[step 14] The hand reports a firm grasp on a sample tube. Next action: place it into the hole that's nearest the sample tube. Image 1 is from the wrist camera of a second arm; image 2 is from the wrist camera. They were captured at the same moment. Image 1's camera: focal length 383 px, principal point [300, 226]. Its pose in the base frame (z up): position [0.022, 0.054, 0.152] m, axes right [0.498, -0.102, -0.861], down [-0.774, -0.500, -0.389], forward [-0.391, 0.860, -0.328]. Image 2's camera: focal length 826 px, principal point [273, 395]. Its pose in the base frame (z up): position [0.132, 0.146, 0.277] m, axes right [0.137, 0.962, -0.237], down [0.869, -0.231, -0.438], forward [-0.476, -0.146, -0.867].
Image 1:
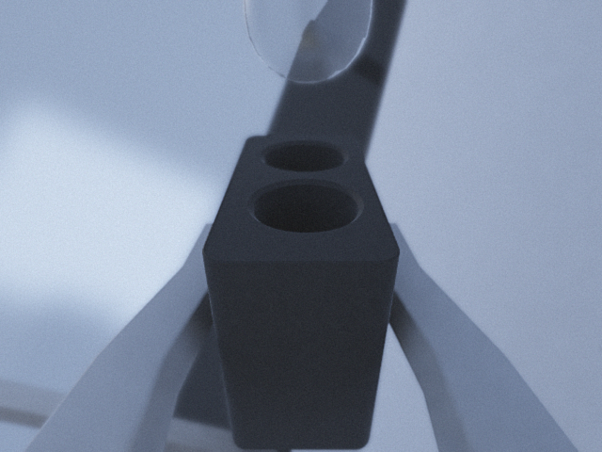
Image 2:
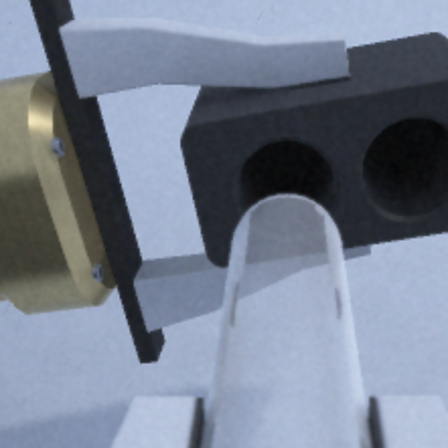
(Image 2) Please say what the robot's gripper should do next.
It's lined up and straight, so guide it straight in.
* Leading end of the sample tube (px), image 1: [307, 81]
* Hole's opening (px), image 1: [305, 202]
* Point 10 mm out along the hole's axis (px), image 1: [305, 160]
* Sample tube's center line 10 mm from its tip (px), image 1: [307, 23]
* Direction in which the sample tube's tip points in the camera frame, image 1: [0.00, 0.86, 0.51]
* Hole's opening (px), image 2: [286, 191]
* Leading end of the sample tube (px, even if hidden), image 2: [286, 231]
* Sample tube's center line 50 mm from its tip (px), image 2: [286, 339]
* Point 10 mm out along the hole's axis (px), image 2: [286, 205]
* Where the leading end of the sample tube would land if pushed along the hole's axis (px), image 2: [286, 192]
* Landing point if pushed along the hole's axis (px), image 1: [306, 202]

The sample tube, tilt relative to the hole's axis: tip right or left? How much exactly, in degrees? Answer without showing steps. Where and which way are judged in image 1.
0 degrees
